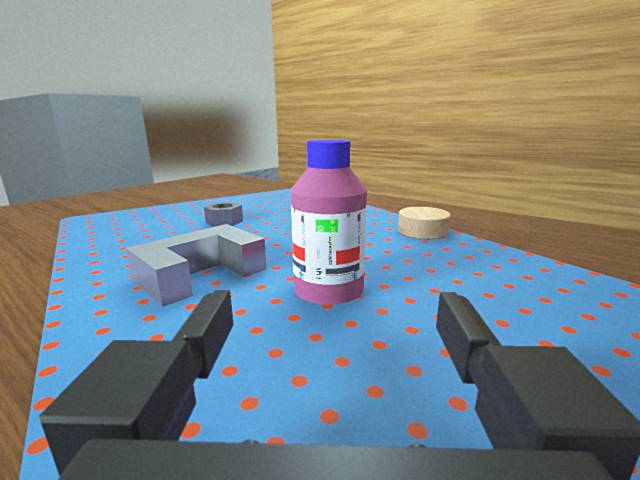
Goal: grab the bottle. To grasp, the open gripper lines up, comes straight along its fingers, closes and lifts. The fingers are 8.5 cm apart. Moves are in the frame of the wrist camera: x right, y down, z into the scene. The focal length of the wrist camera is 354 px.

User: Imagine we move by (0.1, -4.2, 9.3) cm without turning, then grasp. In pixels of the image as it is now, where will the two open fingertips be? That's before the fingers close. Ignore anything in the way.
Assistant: (267, 219) and (392, 219)

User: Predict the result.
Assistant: It's held firmly, and lifts cleanly.

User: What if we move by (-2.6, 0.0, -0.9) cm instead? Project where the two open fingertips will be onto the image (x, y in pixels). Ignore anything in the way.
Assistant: (159, 312) and (377, 314)

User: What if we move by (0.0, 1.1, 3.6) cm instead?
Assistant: (249, 316) and (414, 318)

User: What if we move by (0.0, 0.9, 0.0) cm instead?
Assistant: (232, 329) and (437, 332)

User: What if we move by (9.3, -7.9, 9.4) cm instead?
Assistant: (401, 165) and (528, 164)

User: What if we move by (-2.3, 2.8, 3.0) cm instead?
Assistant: (201, 351) and (370, 354)

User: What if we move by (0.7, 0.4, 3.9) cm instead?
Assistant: (263, 301) and (425, 303)

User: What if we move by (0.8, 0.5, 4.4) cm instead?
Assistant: (266, 302) and (424, 303)
